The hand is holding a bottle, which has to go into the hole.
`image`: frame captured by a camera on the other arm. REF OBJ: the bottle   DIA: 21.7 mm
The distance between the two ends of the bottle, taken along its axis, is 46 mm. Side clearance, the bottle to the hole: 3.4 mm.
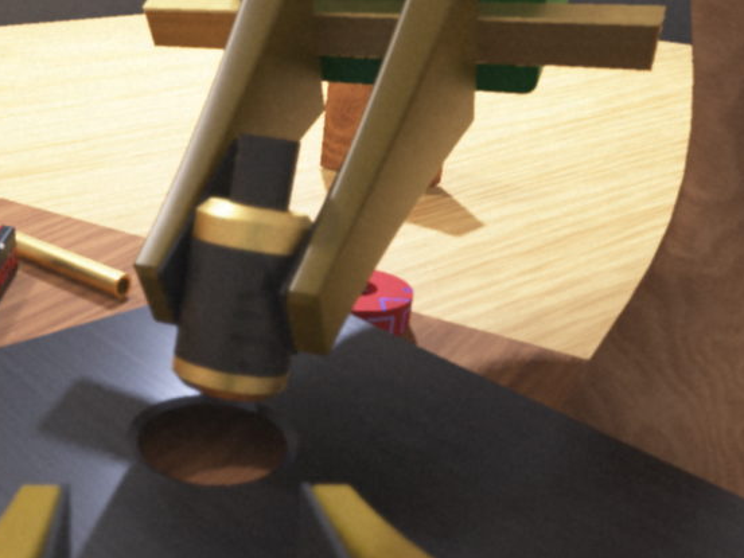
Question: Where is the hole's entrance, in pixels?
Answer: (212,436)
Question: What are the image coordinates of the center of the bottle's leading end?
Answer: (226,386)
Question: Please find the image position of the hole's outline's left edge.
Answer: (137,432)
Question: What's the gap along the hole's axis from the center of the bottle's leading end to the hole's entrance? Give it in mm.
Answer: 8.7 mm
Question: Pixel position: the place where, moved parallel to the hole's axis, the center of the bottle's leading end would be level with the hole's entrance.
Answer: (224,426)
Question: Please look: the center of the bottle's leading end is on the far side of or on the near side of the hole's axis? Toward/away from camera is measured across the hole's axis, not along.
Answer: far side
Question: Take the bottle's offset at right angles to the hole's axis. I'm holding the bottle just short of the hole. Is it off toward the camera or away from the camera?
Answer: It's off away from the camera.
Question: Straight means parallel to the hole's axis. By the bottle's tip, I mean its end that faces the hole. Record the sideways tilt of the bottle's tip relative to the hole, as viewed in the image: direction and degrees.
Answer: Left, 7°
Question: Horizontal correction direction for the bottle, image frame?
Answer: left
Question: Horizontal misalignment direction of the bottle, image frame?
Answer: right
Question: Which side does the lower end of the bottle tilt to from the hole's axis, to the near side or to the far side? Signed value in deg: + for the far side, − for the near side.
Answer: -15
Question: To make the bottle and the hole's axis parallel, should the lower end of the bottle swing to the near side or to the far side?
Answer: far side
